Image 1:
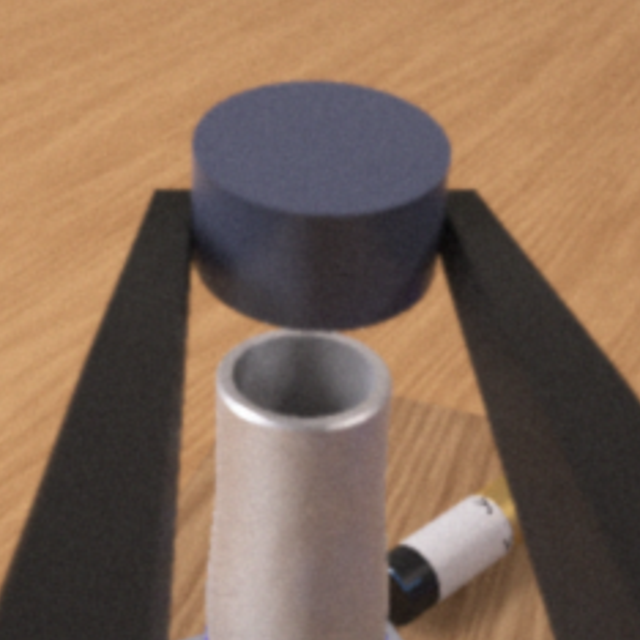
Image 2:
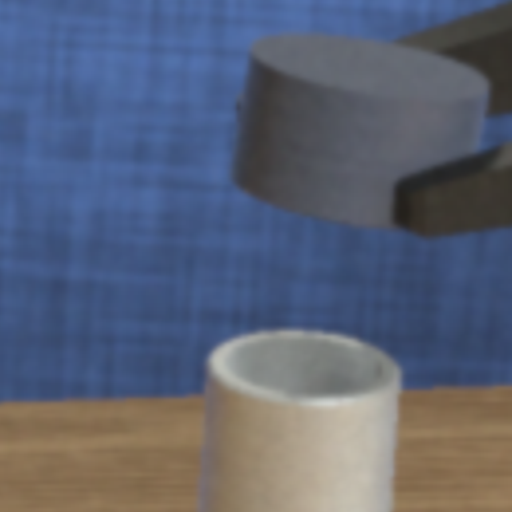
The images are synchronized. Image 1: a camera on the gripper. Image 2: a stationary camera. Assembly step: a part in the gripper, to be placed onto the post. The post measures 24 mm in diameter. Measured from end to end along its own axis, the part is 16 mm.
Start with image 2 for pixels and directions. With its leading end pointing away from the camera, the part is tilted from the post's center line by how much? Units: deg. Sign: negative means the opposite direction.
-5

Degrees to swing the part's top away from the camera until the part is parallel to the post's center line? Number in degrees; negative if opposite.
-5

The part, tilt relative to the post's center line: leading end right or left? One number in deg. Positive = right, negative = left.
-5

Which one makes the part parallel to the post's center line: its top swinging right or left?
Left
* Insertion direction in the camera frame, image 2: [-0.07, 0.98, 0.21]
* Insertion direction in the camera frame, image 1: [0.00, 0.89, 0.46]
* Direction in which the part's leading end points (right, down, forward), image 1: [-0.01, 0.82, 0.57]
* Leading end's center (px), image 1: (314, 256)
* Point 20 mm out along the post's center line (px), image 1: (308, 244)
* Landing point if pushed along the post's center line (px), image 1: (309, 397)
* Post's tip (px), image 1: (303, 374)
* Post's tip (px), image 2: (304, 365)
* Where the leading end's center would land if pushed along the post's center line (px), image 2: (337, 356)

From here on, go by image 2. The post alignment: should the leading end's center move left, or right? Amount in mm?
Left, 4 mm
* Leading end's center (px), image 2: (348, 194)

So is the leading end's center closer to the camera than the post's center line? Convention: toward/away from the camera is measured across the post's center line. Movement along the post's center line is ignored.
No

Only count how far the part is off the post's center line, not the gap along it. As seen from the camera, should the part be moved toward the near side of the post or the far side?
near
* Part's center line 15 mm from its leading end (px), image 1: (320, 152)
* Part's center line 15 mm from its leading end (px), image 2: (368, 77)
